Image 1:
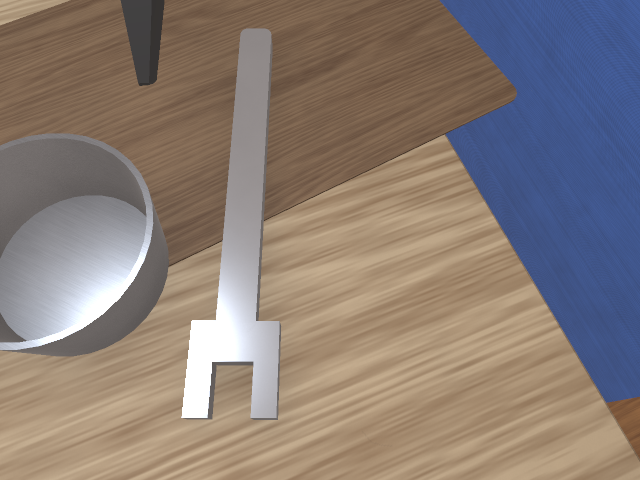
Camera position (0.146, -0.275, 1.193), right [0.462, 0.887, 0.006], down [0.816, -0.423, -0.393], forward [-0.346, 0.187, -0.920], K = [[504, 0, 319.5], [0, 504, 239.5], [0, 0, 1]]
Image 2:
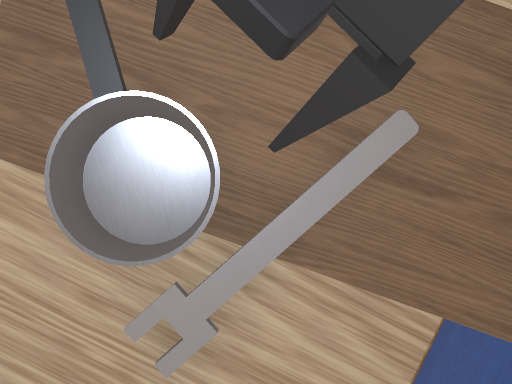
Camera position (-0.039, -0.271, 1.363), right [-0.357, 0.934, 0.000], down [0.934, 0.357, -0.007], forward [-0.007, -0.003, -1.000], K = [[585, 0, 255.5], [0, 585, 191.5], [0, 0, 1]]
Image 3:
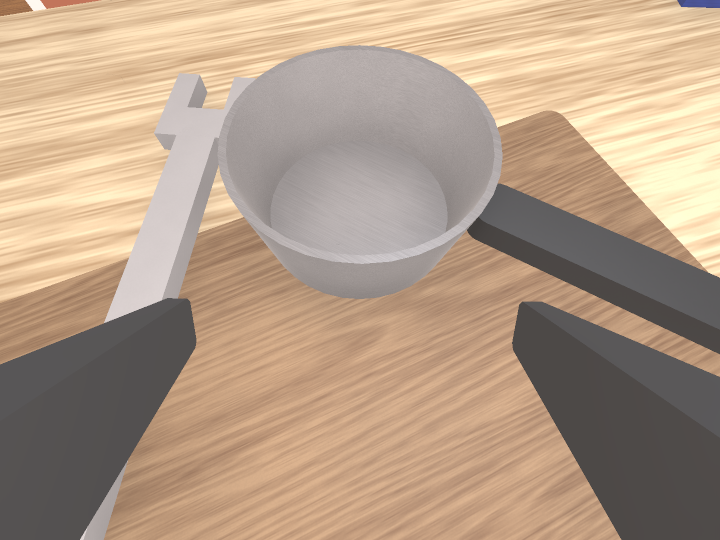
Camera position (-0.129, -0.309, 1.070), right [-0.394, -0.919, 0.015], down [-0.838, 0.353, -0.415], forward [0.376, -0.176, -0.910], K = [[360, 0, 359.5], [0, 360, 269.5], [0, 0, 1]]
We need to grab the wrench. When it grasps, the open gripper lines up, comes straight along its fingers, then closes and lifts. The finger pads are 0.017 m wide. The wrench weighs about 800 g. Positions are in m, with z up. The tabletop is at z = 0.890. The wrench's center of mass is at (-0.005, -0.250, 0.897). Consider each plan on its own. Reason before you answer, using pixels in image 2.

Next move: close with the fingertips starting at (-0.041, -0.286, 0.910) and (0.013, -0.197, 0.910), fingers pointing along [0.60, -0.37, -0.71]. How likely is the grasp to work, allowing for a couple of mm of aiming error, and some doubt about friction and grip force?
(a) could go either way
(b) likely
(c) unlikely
Open fingertips: (239, 187) and (321, 293)
Their height above the table: 0.020 m
Way in: clear.
Between the pads: nothing. They close 0.001 m to the side of it.
Answer: c

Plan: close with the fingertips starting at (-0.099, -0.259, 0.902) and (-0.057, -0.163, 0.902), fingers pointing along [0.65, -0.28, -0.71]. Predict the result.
Open fingertips: (297, 131) and (392, 223)
Their height above the table: 0.012 m
Way in: clear.
The fingers overlap it by 0.011 m from their tips.
Width at the pads: 0.024 m
Once gripped, the pads press on it about 5° from head-on.
Weight: about 800 g
Center of mass: (265, 245)
That's more twist than the pads can resist.
Answer: It swings in the fingers, since they grip too far from its center of mass.
